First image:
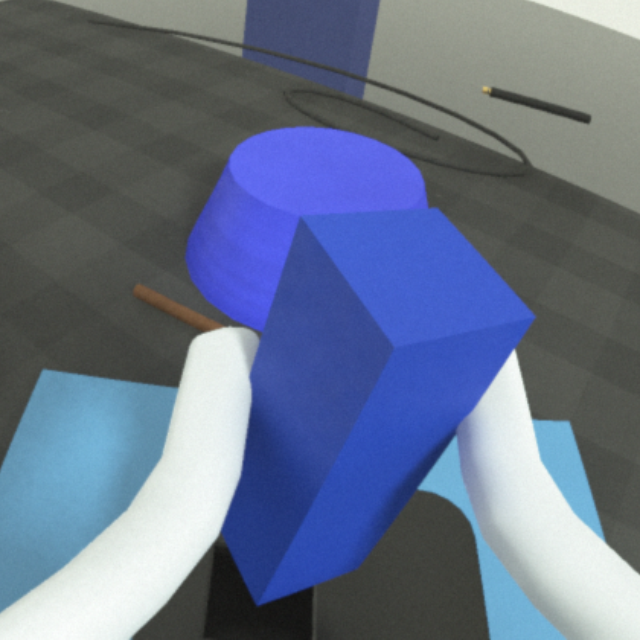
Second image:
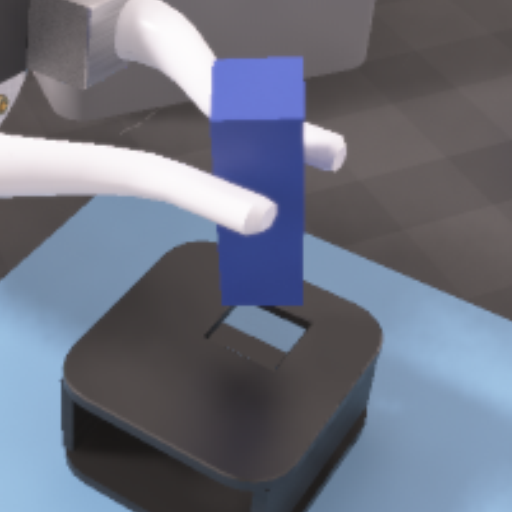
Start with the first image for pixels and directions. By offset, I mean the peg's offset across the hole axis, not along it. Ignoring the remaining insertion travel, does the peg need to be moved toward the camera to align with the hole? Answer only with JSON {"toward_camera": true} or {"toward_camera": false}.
{"toward_camera": true}
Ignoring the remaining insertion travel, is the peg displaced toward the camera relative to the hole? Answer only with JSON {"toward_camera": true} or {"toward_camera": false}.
{"toward_camera": false}
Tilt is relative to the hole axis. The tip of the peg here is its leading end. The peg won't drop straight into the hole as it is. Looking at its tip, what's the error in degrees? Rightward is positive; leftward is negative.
-9°
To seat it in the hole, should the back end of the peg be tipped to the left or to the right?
left
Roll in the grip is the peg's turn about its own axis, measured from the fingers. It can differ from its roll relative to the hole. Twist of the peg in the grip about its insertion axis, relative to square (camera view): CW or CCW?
CCW
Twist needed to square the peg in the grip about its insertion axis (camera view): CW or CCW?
CW
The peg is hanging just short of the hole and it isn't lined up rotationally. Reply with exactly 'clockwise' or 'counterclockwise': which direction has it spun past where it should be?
counterclockwise
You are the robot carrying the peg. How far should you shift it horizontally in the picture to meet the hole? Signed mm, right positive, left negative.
-2.3 mm
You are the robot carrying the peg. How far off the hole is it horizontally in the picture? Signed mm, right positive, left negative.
+2.3 mm
